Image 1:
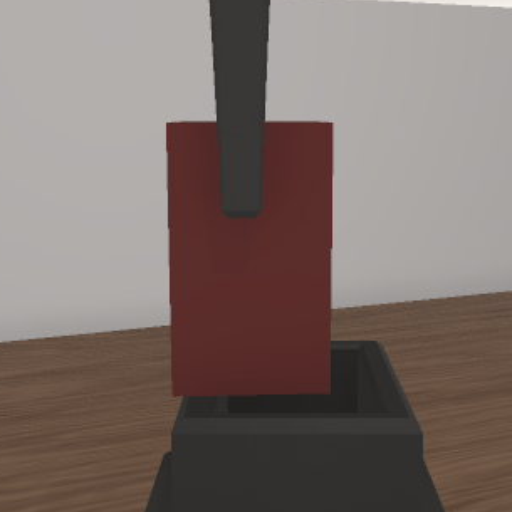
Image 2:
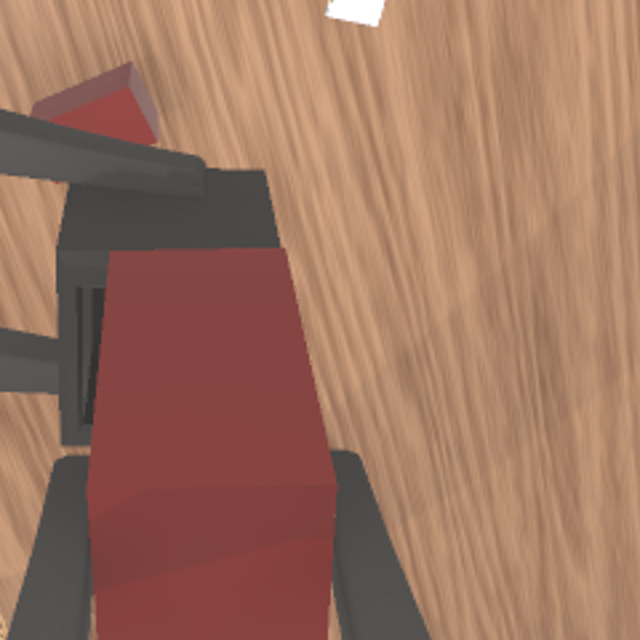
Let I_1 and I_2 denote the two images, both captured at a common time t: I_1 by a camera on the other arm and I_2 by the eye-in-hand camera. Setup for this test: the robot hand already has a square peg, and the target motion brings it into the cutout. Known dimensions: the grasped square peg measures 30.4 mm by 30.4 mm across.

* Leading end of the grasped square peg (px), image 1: x=251, y=362
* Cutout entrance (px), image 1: x=294, y=373
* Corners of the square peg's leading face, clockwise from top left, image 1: x=188, y=337, x=313, y=335, x=330, y=393, x=172, y=396
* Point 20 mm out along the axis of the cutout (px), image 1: x=295, y=280
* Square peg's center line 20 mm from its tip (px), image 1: x=250, y=272
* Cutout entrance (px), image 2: x=166, y=363
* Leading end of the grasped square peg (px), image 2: x=198, y=321
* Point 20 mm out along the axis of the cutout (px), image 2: x=166, y=444
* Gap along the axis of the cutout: 0.2 mm
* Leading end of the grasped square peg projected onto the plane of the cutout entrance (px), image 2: x=198, y=321
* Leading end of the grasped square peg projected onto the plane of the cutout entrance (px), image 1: x=251, y=362

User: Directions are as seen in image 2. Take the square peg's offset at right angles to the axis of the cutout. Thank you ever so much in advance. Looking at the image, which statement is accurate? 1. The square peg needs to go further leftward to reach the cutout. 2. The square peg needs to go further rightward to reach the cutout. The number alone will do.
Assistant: 1

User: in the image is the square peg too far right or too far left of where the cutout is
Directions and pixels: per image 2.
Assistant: too far right

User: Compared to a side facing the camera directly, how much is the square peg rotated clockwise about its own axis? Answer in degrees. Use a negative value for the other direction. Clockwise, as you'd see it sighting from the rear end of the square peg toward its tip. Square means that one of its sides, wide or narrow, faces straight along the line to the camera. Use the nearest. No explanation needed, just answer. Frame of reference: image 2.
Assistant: 2

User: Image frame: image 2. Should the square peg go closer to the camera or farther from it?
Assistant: Farther

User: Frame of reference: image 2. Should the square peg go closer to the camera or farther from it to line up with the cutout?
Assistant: Farther

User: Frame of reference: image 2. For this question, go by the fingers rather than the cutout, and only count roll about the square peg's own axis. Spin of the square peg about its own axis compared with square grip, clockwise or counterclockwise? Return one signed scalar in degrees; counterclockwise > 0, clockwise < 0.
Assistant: 0
